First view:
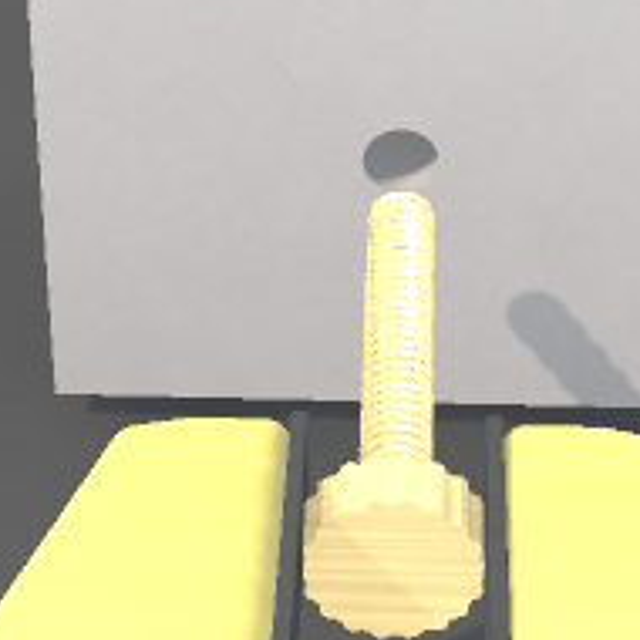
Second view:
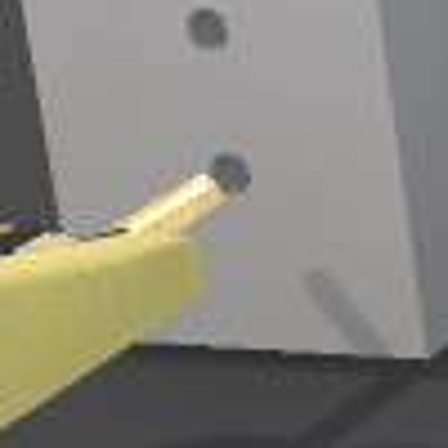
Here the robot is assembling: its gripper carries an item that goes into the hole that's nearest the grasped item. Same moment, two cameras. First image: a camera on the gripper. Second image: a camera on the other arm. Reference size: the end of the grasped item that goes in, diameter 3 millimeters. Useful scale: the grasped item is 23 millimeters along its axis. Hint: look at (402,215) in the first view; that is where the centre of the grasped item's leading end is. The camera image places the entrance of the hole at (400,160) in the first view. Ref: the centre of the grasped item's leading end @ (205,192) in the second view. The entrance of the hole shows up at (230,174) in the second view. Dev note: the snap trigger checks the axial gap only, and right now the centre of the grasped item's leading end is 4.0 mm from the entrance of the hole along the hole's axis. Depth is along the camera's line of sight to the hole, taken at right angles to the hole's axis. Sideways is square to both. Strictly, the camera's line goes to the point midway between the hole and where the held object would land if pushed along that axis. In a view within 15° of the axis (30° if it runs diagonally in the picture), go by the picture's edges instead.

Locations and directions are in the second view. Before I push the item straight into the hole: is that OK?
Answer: Yes. It's lined up and straight, so guide it straight in.
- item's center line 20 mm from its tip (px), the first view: (394,523)
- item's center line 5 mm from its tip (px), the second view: (171,213)
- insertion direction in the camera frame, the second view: [0.38, -0.41, 0.83]
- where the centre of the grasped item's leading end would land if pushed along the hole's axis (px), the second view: (232,176)
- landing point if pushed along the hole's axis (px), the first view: (403,163)
